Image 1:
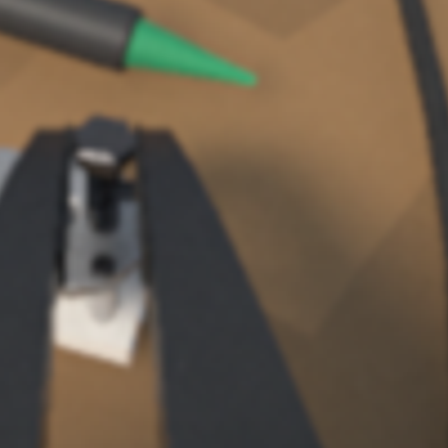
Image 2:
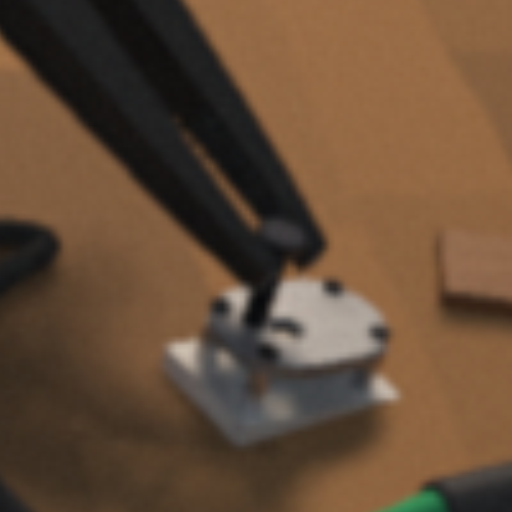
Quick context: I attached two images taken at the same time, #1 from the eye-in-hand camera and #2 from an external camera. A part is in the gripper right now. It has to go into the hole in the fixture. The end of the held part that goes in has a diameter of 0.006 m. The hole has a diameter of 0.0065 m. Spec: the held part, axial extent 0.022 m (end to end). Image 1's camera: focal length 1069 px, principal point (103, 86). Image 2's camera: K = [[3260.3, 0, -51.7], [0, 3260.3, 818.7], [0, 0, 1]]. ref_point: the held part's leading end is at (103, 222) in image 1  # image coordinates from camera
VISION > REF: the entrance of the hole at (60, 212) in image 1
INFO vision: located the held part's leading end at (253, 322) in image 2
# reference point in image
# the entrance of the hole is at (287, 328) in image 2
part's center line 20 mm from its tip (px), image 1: (103, 141)
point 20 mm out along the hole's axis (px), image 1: (56, 132)
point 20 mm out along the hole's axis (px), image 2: (314, 245)
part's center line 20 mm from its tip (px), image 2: (280, 239)
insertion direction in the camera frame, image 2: [-0.21, 0.73, 0.65]
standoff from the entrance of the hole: 1.6 mm
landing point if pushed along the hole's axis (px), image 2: (251, 329)
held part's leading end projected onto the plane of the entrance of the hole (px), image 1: (103, 228)
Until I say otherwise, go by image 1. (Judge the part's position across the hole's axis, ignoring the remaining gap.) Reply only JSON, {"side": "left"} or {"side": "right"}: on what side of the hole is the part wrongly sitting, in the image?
{"side": "right"}
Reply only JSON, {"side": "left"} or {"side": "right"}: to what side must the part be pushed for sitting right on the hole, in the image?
{"side": "left"}
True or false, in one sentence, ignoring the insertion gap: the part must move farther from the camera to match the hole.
True, it must move farther from the camera.
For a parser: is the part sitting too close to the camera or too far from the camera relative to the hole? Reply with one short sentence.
It is too close to the camera.
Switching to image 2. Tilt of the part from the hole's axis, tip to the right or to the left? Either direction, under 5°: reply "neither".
neither
